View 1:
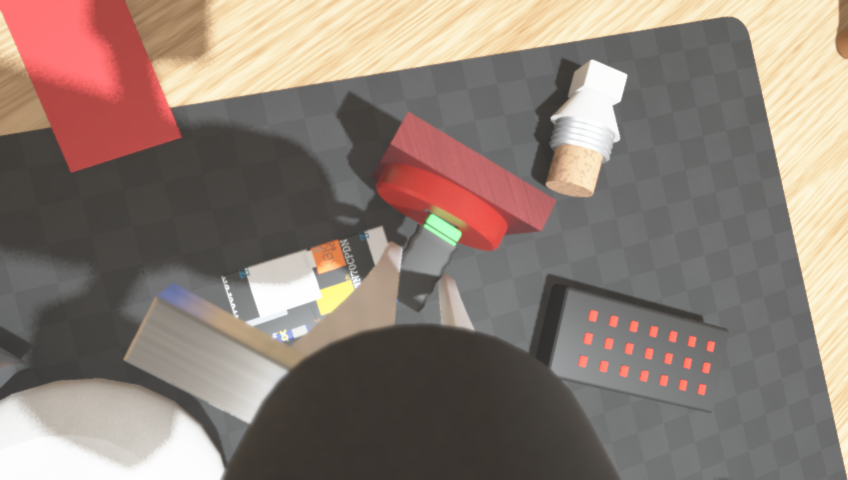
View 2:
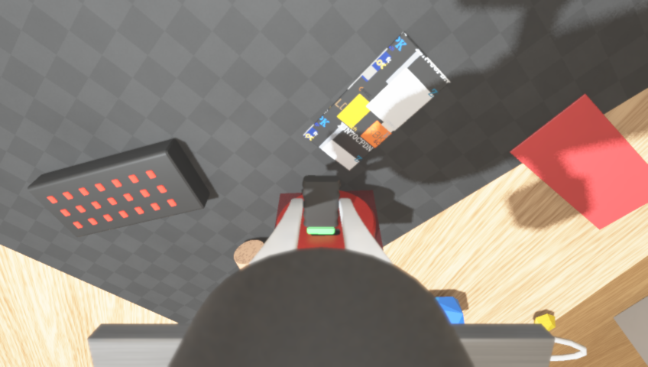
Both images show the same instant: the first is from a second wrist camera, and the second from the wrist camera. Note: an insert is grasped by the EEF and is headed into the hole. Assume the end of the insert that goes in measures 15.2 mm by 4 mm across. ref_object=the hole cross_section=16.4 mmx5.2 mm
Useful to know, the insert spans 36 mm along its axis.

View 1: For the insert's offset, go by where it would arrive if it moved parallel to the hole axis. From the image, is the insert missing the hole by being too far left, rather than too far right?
No
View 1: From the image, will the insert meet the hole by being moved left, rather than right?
Yes
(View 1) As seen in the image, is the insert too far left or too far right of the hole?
Too far right
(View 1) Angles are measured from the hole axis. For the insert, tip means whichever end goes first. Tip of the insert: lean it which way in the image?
Left
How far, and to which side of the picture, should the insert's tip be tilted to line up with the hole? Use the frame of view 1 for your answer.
3° to the left
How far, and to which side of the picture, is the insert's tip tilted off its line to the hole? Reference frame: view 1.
3° to the right
